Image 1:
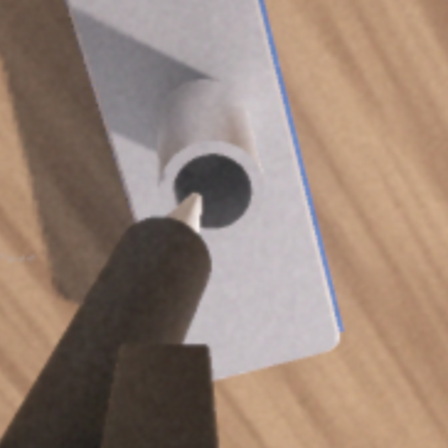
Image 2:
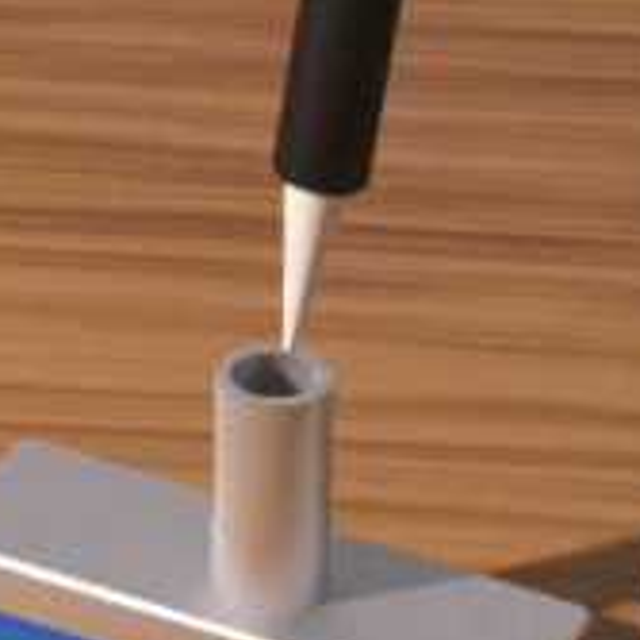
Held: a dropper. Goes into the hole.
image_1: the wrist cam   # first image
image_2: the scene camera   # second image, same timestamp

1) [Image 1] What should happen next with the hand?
Tilt the dropper's back end 12° to the right, pivoting on its tip. Shift the dropper 2.3 mm to the right. Then guide it straight in.
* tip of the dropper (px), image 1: (195, 198)
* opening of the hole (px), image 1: (212, 192)
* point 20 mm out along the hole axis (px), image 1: (219, 250)
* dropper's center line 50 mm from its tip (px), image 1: (107, 373)
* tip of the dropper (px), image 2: (289, 349)
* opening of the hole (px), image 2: (275, 374)
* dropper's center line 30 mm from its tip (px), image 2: (332, 105)
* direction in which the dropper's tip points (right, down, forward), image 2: [-0.22, 0.87, 0.44]
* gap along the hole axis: 2.5 mm
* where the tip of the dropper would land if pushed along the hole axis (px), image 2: (289, 367)
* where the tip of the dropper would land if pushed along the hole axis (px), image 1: (194, 191)
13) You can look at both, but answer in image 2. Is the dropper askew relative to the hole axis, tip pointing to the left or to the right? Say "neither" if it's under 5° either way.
left
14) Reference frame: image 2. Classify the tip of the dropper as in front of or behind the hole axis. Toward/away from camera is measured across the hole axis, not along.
behind
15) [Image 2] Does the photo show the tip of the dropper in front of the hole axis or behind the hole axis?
behind
